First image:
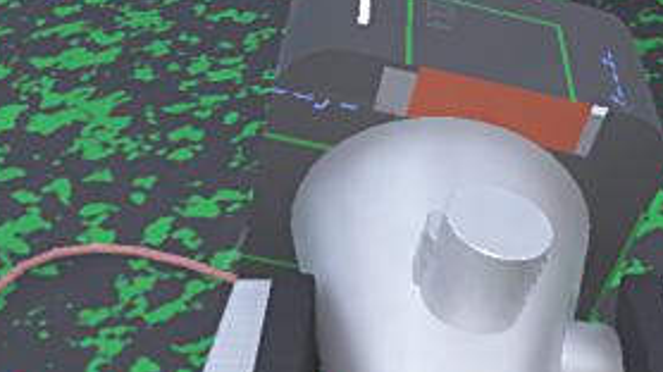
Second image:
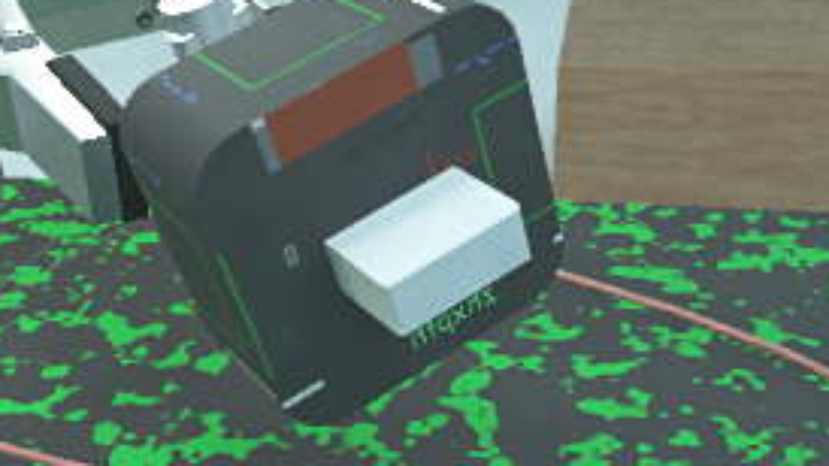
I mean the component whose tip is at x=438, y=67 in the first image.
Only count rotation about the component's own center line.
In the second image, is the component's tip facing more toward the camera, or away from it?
Toward
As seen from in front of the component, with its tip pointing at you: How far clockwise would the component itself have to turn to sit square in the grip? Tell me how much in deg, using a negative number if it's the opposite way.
14
